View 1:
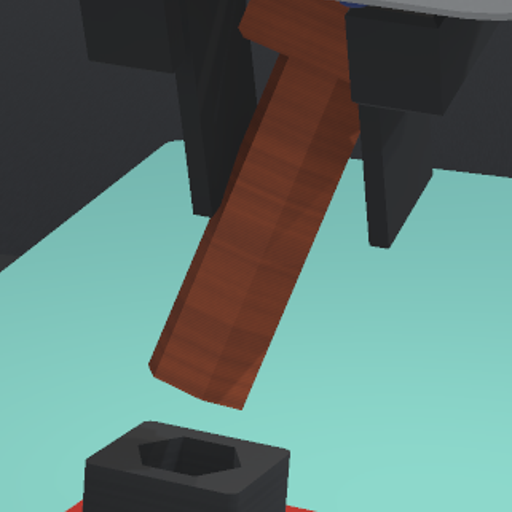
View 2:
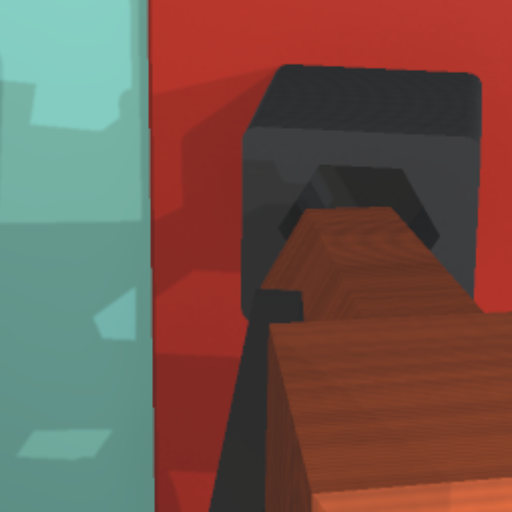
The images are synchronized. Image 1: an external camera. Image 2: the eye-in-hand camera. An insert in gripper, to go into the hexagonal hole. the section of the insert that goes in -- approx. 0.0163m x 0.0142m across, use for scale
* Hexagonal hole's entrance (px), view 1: [189, 456]
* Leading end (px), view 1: [194, 387]
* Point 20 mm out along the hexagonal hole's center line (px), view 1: [198, 328]
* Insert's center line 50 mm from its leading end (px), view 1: [325, 78]
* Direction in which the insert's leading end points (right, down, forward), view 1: [-0.39, 0.92, 0.05]
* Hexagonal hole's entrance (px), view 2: [359, 232]
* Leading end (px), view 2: [347, 282]
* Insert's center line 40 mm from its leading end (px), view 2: [432, 442]
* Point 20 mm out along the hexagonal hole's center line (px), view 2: [335, 338]
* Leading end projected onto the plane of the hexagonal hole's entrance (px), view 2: [358, 230]
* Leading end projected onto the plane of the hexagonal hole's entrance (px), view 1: [189, 455]
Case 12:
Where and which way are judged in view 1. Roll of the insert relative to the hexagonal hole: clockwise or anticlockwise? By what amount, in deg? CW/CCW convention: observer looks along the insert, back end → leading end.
0 deg
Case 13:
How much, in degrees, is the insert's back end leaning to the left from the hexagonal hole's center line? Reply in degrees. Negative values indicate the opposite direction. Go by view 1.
-19
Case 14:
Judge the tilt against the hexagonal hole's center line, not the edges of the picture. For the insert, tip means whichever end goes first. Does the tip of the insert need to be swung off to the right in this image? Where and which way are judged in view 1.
Yes.
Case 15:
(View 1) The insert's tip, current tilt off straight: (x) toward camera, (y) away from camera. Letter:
x
